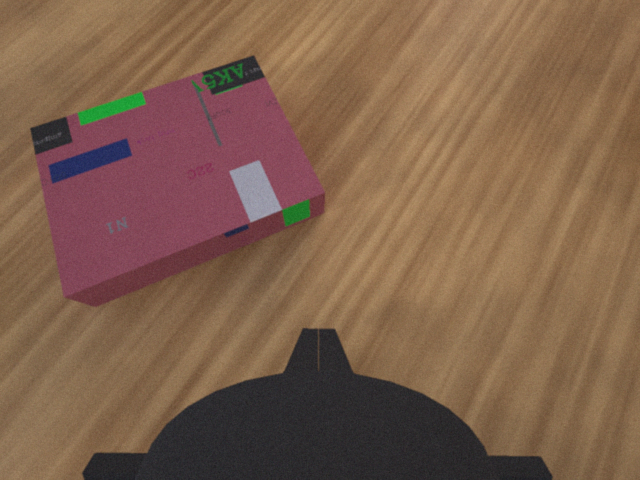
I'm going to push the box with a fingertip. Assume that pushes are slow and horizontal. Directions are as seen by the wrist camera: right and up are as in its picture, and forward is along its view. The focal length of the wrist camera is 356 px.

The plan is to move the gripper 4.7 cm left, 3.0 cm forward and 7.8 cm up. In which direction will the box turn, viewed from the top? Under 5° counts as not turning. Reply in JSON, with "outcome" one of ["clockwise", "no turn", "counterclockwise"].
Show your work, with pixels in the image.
The push goes from (318, 333) to (224, 159).
In the image, it goes mostly up.
The center of mass is at (180, 171).
The push's line passes right of the center of mass.
Pushing up, right of the center of mass, turns it counterclockwise.
Answer: {"outcome": "counterclockwise"}

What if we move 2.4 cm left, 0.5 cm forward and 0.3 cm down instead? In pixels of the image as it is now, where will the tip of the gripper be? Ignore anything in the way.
(262, 338)
